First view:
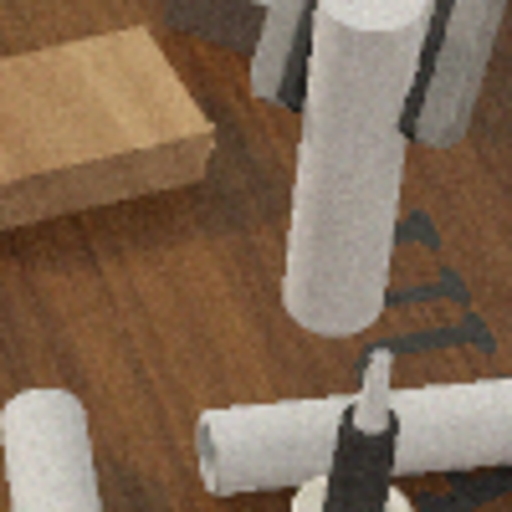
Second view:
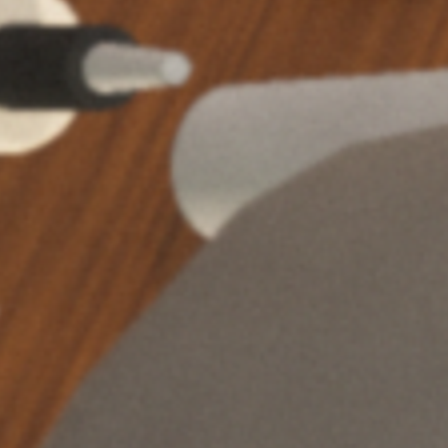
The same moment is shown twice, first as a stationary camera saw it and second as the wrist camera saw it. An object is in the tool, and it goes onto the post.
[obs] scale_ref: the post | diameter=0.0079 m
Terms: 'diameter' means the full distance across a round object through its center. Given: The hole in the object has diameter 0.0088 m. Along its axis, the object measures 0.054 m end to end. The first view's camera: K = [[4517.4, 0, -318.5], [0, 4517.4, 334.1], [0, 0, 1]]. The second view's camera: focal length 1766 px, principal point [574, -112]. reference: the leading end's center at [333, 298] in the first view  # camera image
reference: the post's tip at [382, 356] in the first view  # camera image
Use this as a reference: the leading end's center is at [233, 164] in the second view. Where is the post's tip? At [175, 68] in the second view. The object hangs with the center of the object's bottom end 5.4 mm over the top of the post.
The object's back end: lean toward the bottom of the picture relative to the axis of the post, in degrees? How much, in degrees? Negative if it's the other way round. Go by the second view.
-3.7

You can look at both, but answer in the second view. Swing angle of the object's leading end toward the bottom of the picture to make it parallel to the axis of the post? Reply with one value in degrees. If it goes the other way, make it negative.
-3.7

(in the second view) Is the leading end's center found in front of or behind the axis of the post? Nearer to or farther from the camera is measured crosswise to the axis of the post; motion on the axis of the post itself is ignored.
behind

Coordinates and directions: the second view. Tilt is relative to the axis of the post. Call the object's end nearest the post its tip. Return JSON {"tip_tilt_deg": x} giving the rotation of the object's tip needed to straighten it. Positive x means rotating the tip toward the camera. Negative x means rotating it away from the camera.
{"tip_tilt_deg": -6.3}

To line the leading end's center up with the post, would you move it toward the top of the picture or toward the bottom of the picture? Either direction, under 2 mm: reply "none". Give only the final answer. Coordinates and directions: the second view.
up
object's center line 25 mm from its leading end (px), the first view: [350, 162]
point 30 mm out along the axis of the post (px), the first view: [415, 172]
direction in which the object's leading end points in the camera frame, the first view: [0.03, 0.62, 0.78]
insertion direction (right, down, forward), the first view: [-0.02, 0.71, 0.71]
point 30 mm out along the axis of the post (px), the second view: [415, 71]
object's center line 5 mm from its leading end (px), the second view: [276, 163]
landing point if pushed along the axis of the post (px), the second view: [195, 161]
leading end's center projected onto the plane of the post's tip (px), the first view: [327, 330]
